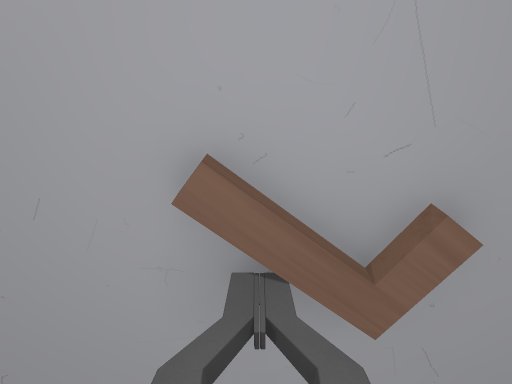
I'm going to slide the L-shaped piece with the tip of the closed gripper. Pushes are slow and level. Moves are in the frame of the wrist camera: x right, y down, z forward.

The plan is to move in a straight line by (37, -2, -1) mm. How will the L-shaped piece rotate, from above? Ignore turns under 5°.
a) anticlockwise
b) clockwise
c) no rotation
a
